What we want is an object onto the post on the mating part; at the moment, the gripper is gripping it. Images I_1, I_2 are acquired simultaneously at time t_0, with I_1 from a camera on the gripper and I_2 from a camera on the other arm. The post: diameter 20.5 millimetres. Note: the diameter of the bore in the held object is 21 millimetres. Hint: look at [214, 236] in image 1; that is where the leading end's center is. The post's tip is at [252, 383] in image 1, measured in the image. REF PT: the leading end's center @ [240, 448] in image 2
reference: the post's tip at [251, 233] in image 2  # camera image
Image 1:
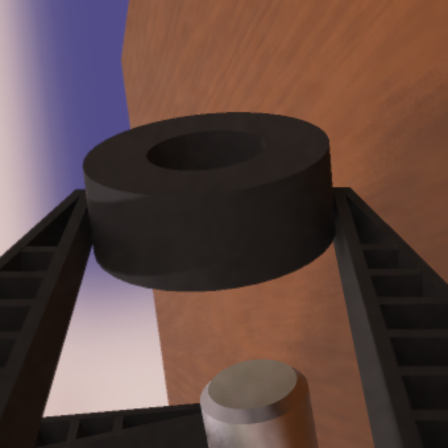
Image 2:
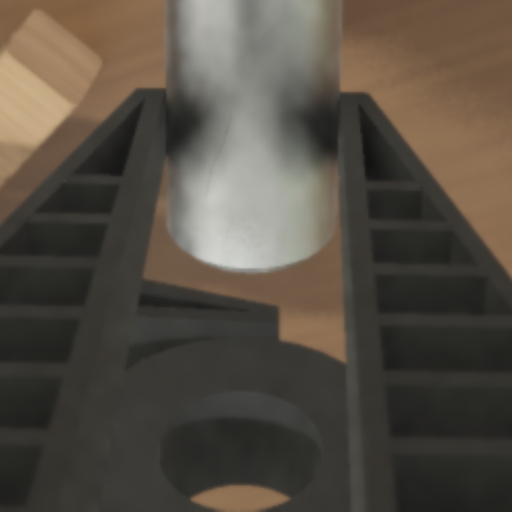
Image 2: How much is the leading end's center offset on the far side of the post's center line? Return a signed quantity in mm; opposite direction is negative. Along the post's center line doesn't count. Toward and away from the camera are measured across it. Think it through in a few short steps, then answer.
Image 2: leading end at [240, 448], post at [251, 233]
Image 1: leading end at [214, 236], post at [252, 383]
Let g be the gap along the axis, d the offset away from image 2's camera, and s the offset to the right in image 2
s ≈ -1.2 mm
In image 2 it looks 26.9 mm out along the axis: 0.84 g - 0.54 d = 26.9
In image 1 it looks -2.1 mm across the axis (right is positive): 0.99 d + 0.11 s = -2.1
Solving: g = 30.7 mm, d = -2.0 mm
Final answer: -2.0
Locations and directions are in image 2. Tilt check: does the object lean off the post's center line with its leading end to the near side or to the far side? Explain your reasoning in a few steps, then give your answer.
Leading end at [240, 448]
10 mm back along its center line: [240, 507]
If it were straight, that would be at [240, 511]
The difference has a component of 3.9 px to the far side
At about 5.43 px/mm, that's 3.9 / 5.43 = 0.7 mm
Its back end leans asin(0.7 / 10) = 4° that way, so its leading end points to the near side
Final answer: Near side
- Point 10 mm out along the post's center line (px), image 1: [243, 335]
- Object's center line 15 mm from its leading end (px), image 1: [206, 158]
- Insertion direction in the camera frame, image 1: [0.17, 0.96, 0.23]
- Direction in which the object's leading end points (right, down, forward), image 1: [0.09, 0.97, 0.23]
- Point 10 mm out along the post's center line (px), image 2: [250, 302]
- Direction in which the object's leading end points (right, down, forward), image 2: [0.01, -0.90, -0.43]
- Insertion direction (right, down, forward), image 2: [0.02, -0.93, -0.36]
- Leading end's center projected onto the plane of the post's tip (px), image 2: [241, 242]
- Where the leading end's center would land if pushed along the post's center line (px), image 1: [241, 388]
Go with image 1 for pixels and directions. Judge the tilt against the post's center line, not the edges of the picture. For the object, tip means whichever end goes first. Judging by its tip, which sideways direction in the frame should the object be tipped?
Right
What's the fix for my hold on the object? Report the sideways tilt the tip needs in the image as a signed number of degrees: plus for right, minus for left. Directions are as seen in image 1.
4°
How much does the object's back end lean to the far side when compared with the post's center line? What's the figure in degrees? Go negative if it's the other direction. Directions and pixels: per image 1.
0
